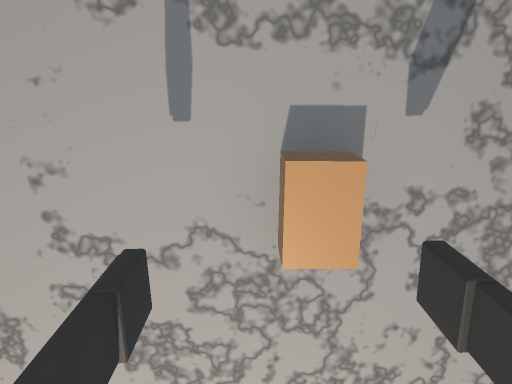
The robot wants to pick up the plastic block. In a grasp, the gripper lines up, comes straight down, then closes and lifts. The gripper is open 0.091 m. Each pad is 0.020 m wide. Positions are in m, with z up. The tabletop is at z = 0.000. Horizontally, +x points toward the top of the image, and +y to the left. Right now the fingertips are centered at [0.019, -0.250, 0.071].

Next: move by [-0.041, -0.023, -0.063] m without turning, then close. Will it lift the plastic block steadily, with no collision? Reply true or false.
false

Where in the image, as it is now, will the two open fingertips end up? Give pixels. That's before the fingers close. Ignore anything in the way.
[230, 289] and [400, 284]

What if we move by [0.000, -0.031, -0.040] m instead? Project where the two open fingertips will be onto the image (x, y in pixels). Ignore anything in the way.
[244, 234] and [448, 228]

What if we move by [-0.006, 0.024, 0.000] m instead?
[81, 296] and [347, 288]

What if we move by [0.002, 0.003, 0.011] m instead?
[128, 291] and [424, 282]

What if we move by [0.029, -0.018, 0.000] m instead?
[201, 197] and [486, 189]

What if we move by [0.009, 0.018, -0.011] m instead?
[105, 241] and [358, 234]
